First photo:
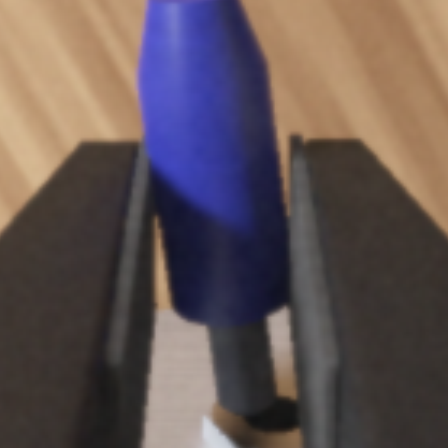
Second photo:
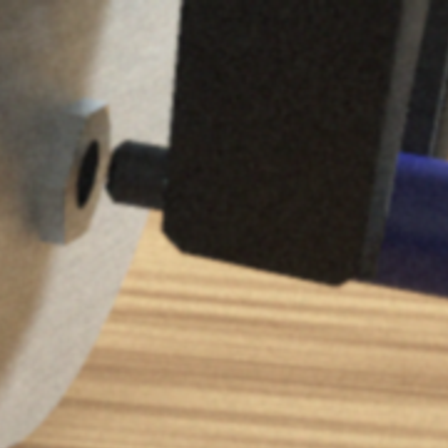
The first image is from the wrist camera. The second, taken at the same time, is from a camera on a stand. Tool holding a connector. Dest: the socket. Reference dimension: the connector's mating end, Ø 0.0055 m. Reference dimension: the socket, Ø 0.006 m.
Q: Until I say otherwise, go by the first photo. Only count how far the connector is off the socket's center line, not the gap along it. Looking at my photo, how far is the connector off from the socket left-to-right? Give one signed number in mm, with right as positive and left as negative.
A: -2 mm

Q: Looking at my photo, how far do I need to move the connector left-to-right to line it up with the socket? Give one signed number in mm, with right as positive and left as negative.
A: +2 mm

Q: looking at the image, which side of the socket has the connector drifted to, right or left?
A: left

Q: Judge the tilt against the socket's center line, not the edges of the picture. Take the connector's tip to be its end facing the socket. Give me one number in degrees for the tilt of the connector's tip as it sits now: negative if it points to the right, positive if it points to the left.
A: -7°

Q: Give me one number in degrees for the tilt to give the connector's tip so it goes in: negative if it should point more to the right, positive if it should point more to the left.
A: +7°
